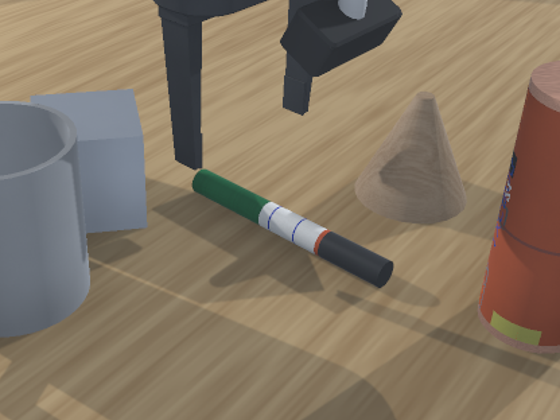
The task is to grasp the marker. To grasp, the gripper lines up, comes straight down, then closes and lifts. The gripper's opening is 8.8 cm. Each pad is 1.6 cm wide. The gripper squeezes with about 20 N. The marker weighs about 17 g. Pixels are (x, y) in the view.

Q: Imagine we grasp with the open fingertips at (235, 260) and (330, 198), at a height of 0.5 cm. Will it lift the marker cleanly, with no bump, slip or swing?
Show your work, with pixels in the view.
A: Way in: clear.
The fingers overlap it by 1.1 cm from their tips.
Width at the pads: 1.5 cm
Once gripped, the pads press on it head-on.
Weight: about 17 g
Center of mass: (286, 224), 0.0 cm horizontally from the middle of where it's gripped
The pads can hold that.
Answer: Yes
